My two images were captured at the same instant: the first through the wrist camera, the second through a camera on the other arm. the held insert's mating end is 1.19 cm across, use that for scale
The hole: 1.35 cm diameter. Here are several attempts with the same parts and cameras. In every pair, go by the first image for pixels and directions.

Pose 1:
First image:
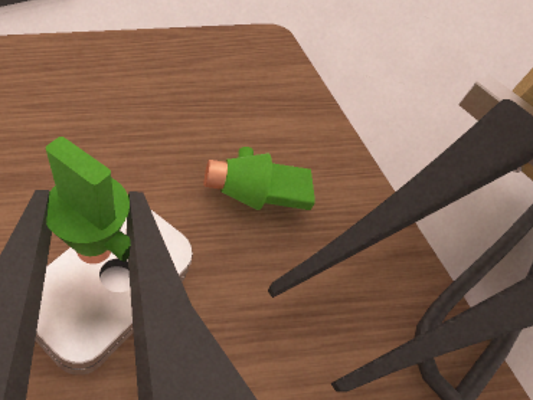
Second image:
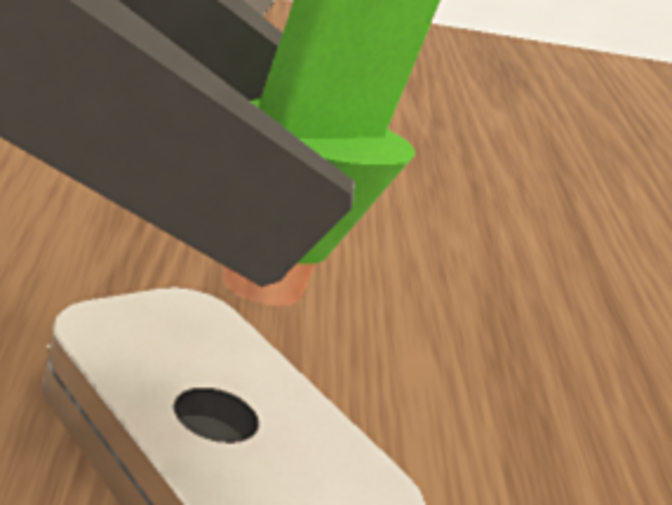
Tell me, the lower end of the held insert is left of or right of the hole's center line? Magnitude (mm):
left, 8.6 mm
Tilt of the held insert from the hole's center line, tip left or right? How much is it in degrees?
right, 6°
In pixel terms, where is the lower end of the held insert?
(94, 248)

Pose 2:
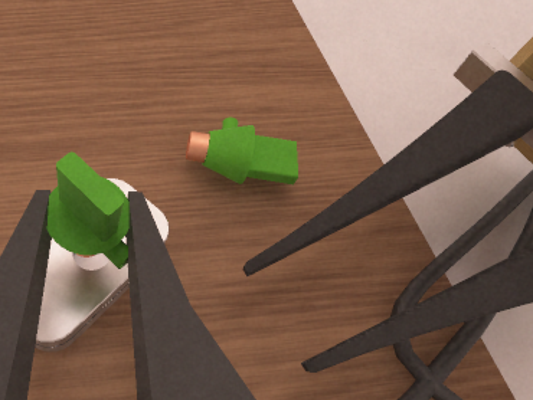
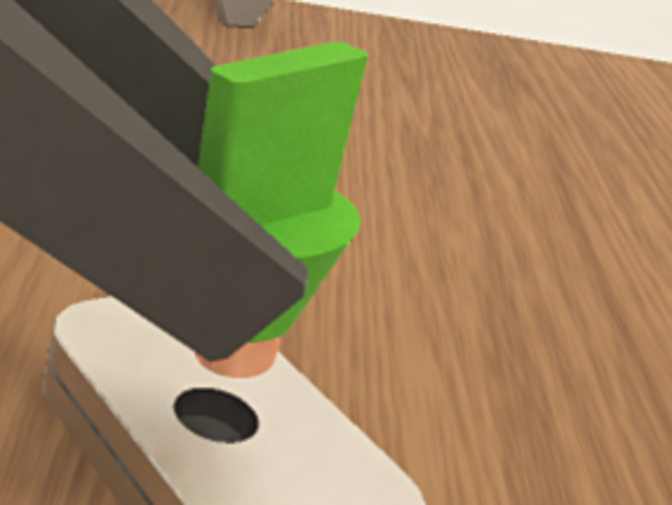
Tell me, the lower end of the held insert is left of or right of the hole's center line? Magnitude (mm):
left, 1.7 mm
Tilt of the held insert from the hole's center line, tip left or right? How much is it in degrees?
left, 2°
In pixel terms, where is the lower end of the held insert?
(86, 240)

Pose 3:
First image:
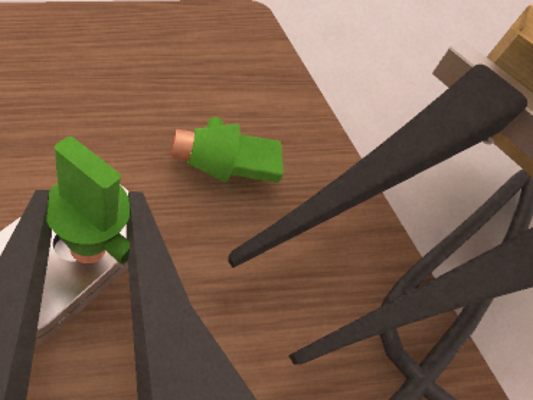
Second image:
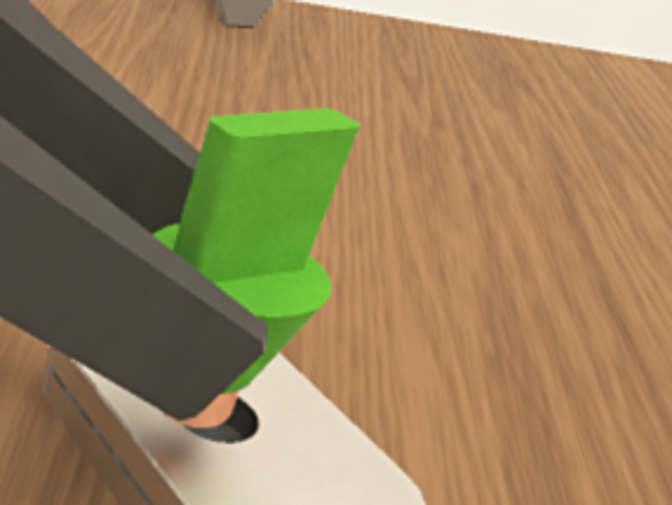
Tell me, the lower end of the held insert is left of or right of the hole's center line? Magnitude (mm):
right, 5.0 mm
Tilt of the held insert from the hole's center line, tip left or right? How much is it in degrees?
right, 2°
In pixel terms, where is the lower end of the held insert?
(87, 248)

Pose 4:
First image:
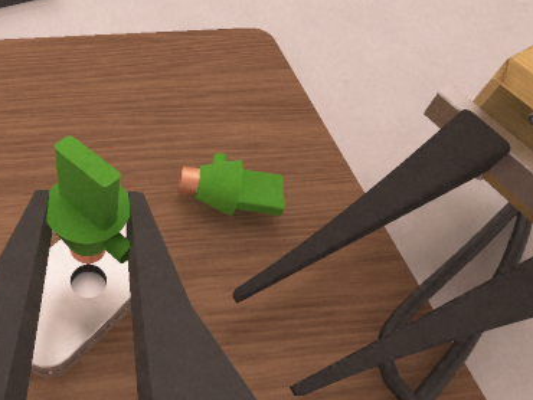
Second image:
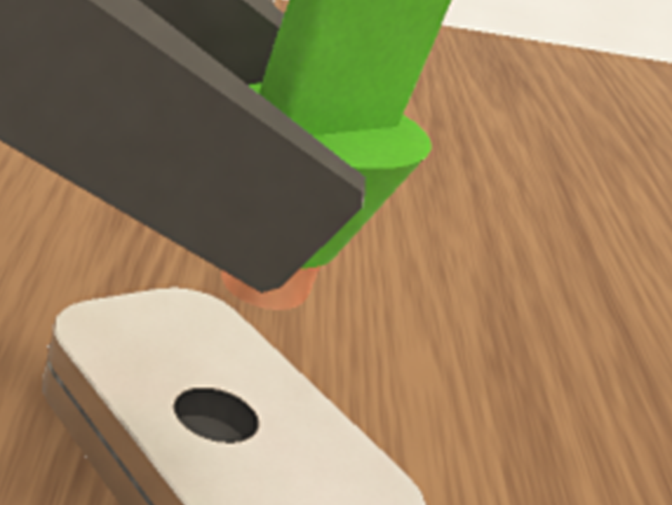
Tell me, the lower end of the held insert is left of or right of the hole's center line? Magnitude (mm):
0.0 mm
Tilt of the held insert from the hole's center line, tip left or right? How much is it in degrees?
0°
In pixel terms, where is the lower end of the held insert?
(88, 248)

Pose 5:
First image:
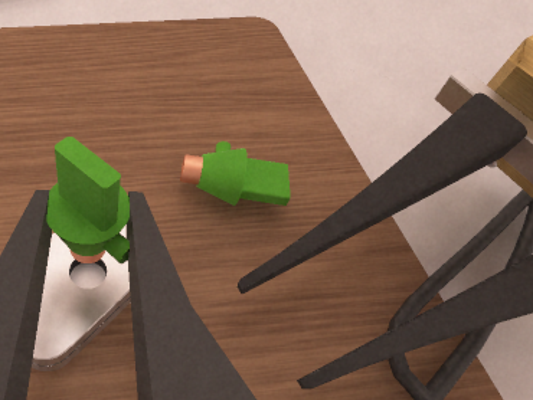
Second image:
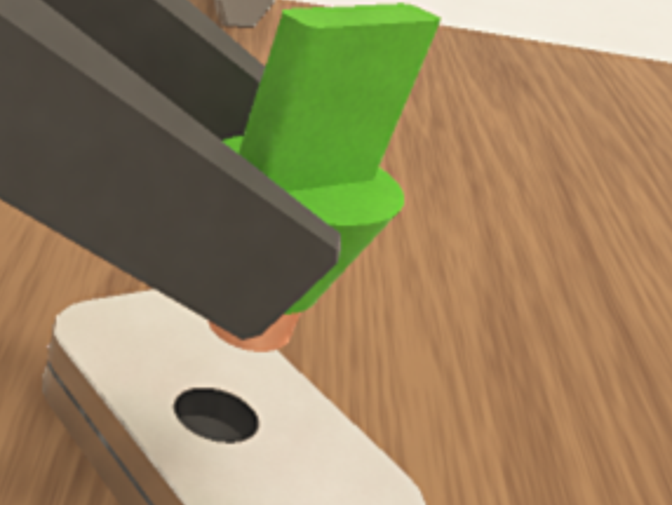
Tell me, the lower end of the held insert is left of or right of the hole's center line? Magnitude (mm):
0.0 mm
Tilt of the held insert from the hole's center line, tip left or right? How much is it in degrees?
0°
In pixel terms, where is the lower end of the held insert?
(87, 248)
